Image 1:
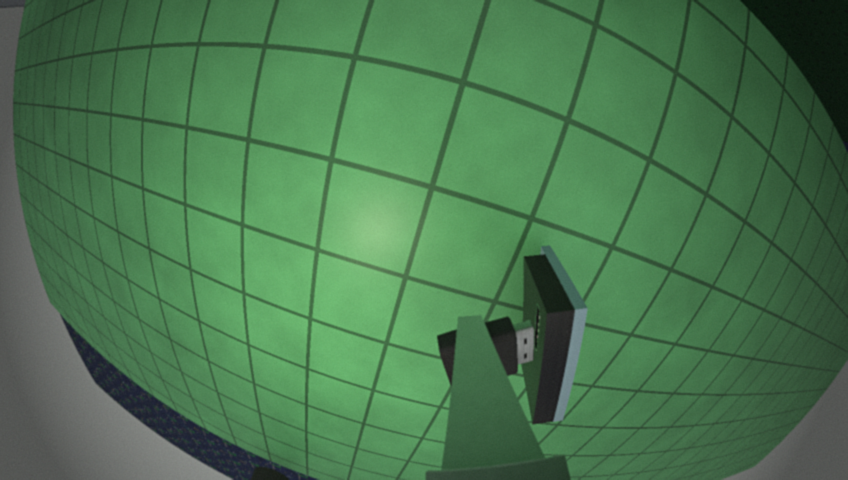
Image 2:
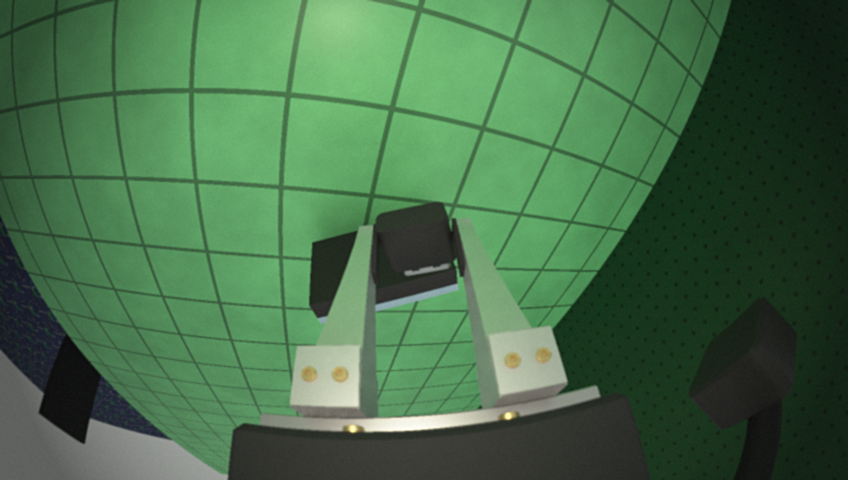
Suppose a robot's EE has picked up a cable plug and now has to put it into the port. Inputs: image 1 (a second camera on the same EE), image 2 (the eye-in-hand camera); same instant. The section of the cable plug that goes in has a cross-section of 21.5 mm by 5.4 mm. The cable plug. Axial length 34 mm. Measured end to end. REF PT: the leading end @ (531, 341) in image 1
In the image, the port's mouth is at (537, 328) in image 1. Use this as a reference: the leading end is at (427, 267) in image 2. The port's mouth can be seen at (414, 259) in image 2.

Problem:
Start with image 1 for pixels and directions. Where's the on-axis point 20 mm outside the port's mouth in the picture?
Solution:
(490, 333)
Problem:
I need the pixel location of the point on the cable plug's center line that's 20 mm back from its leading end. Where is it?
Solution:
(481, 354)
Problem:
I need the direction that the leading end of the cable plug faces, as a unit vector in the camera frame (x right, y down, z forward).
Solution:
[0.97, -0.24, -0.05]
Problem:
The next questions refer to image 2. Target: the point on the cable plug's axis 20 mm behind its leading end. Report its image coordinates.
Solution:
(417, 240)
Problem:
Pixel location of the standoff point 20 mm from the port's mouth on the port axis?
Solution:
(407, 227)
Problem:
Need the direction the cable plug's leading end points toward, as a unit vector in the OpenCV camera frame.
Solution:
[0.20, 0.61, 0.76]
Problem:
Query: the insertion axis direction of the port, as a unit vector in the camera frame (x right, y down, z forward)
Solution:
[0.13, 0.74, 0.66]
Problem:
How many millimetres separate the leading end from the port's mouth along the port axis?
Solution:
4.8 mm
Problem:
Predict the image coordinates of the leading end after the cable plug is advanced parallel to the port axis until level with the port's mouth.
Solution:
(428, 274)
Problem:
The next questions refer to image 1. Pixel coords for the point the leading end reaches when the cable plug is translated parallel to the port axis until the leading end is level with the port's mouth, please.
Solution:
(543, 339)
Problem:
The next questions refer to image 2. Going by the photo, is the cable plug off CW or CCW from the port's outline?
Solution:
It's off 10° CW.
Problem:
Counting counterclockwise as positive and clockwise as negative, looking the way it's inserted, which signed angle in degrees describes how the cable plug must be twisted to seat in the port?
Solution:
10°
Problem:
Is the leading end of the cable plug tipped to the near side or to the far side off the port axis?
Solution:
Far side
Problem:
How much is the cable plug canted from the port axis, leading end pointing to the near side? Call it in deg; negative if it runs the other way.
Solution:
-8
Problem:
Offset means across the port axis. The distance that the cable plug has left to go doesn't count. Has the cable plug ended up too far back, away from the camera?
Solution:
No
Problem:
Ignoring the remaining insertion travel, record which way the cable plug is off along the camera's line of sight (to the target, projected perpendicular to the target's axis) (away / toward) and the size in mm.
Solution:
Toward, 11.8 mm
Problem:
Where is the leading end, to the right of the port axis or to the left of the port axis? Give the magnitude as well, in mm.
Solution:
Right, 5.1 mm
